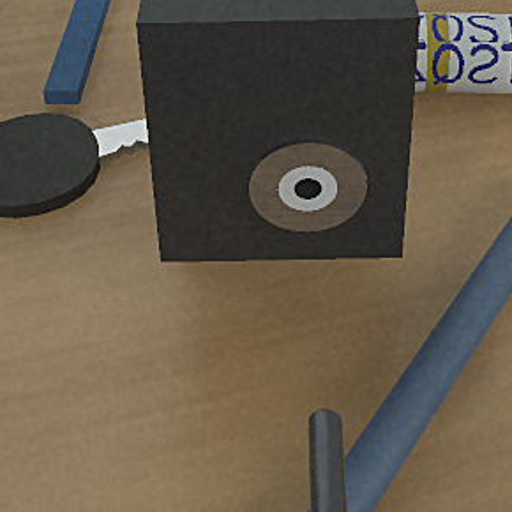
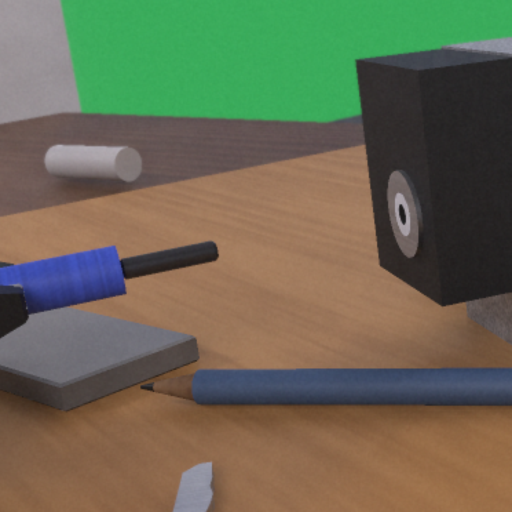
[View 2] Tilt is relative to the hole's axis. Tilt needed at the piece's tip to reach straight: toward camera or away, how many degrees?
Away, 1.6°
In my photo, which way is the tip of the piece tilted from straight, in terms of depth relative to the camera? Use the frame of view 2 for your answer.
Toward the camera
